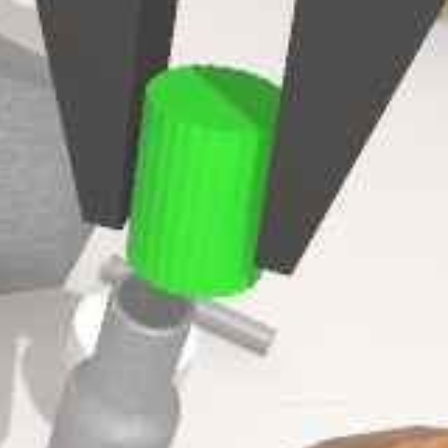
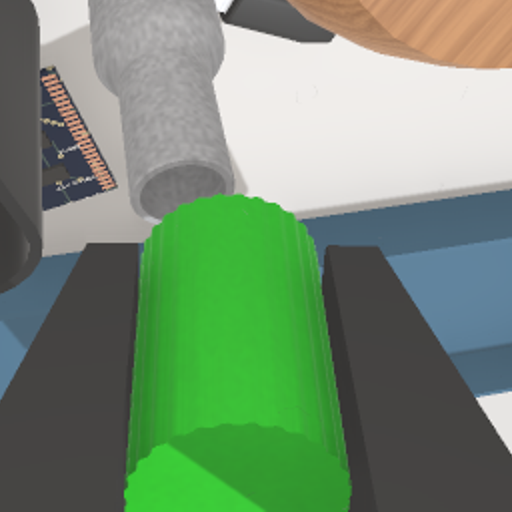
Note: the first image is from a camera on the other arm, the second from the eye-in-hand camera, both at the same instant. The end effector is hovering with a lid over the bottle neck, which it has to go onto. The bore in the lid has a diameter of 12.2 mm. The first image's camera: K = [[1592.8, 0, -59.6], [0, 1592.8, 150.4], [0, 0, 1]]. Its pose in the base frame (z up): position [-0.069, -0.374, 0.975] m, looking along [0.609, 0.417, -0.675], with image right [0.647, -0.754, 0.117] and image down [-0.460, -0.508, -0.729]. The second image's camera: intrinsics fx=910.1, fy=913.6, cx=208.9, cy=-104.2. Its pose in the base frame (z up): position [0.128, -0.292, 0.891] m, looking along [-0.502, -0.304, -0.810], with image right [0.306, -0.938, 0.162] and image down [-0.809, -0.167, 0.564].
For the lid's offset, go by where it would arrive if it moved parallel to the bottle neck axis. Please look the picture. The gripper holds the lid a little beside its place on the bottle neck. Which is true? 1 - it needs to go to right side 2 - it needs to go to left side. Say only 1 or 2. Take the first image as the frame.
2
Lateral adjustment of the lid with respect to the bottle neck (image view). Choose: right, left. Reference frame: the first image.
Left
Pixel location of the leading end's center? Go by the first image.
(194, 259)
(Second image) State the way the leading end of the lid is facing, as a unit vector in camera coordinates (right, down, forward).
[-0.01, -0.41, 0.91]
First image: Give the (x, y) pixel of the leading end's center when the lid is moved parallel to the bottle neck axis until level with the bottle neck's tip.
(178, 306)
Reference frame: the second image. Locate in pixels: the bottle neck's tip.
(183, 194)
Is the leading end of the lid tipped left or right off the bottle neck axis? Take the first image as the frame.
Right
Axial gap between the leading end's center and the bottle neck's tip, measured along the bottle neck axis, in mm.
8 mm
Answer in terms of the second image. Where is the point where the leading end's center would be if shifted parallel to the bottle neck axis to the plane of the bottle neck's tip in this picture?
(213, 186)
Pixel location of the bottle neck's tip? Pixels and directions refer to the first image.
(153, 300)
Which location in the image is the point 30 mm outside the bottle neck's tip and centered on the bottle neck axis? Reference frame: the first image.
(210, 117)
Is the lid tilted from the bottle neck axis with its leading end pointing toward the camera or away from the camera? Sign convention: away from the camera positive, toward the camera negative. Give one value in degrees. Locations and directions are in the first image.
-11
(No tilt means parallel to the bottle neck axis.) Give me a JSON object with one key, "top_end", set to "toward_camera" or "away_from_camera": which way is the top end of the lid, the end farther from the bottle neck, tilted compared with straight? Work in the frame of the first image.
{"top_end": "away_from_camera"}
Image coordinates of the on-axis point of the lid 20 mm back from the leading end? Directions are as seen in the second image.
(237, 477)
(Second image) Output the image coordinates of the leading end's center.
(229, 262)
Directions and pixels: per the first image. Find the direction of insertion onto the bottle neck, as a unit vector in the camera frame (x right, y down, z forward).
[-0.12, 0.73, 0.67]
